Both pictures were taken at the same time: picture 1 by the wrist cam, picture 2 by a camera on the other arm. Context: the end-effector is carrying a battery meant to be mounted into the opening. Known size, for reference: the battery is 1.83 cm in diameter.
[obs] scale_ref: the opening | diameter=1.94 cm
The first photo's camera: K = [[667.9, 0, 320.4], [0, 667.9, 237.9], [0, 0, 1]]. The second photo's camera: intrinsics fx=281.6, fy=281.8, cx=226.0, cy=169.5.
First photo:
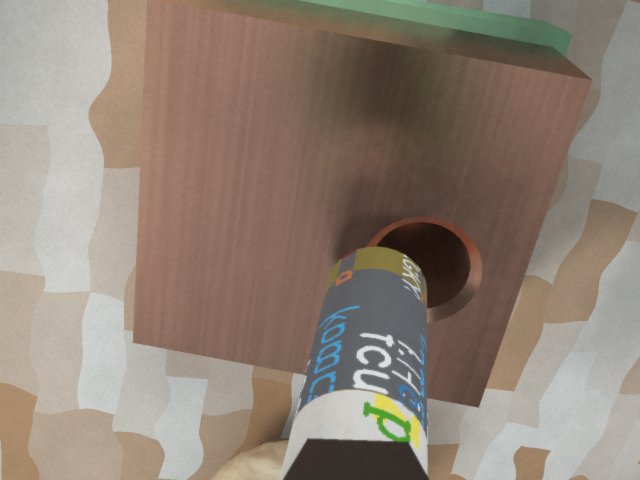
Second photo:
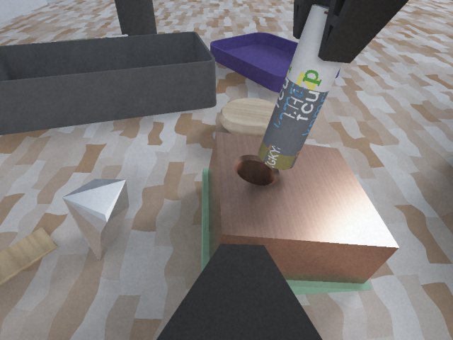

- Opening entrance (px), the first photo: (420, 272)
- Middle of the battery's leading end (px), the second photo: (275, 158)

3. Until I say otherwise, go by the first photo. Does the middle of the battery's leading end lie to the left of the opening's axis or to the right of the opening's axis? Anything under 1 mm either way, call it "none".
Left

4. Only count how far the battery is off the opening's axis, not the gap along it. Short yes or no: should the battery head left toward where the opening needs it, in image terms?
No
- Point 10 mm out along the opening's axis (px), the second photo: (262, 153)
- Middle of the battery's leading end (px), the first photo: (376, 289)

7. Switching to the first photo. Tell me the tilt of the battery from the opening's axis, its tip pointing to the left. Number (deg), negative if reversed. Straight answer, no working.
-3

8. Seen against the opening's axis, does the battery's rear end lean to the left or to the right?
Left
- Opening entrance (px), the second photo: (256, 169)
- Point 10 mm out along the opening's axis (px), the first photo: (423, 299)
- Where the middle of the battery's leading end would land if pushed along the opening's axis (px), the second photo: (271, 168)
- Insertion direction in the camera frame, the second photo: [-0.19, 0.76, 0.62]
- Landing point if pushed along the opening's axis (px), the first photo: (377, 271)
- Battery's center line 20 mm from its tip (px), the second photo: (290, 122)

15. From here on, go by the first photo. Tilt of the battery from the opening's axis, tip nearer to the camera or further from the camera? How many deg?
1° nearer

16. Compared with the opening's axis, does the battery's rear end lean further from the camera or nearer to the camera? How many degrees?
1° further
